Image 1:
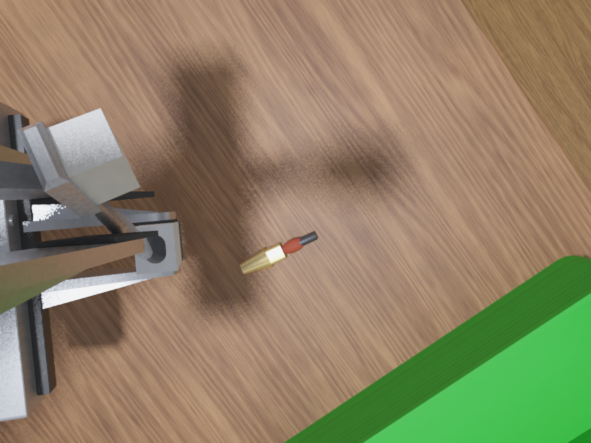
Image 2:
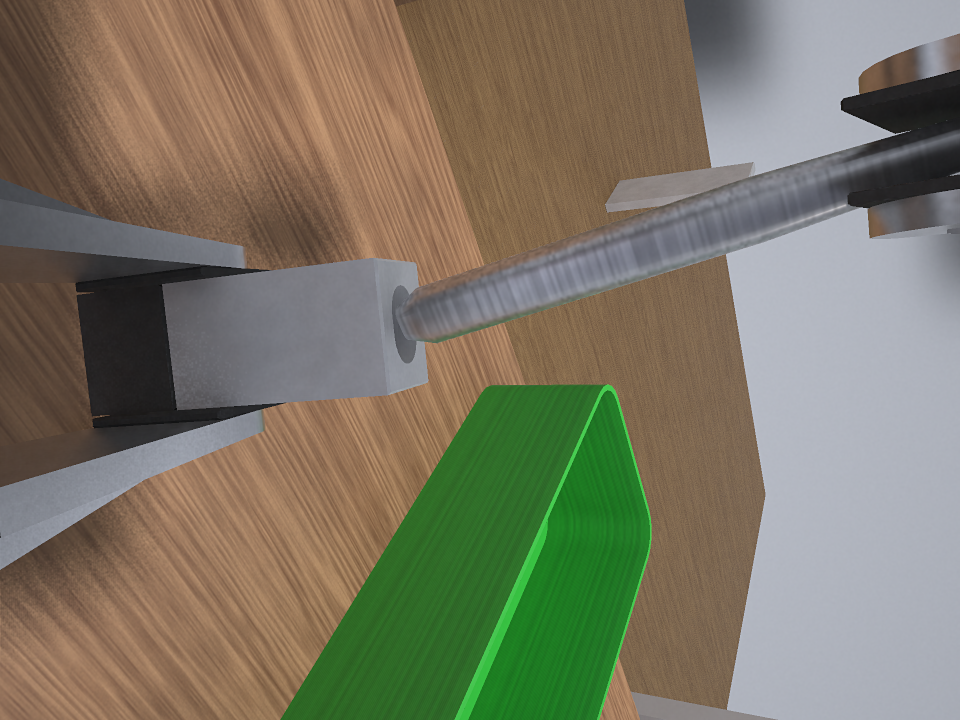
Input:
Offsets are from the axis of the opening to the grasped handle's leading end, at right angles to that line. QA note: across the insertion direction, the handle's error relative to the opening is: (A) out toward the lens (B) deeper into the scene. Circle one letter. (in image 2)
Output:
A
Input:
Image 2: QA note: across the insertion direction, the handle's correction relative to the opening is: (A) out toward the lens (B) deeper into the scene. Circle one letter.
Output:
B
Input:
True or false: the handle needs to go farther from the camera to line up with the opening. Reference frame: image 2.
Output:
True
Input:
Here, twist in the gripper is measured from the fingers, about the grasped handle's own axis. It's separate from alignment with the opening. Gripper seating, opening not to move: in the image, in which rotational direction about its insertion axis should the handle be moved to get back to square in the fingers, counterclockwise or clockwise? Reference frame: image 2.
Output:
Clockwise
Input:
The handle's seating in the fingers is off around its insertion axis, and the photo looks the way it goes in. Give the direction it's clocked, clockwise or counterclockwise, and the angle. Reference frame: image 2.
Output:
counterclockwise, 19.8°
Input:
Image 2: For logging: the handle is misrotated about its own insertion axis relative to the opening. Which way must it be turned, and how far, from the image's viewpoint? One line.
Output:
clockwise 19.9 degrees
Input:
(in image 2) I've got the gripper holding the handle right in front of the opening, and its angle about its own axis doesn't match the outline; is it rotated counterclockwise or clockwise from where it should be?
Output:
It's rotated 19.9° counterclockwise from where it should be.
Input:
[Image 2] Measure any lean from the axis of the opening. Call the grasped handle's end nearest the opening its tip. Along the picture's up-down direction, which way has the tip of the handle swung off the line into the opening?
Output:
Downward
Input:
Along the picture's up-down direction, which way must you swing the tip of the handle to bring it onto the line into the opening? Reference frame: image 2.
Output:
Upward
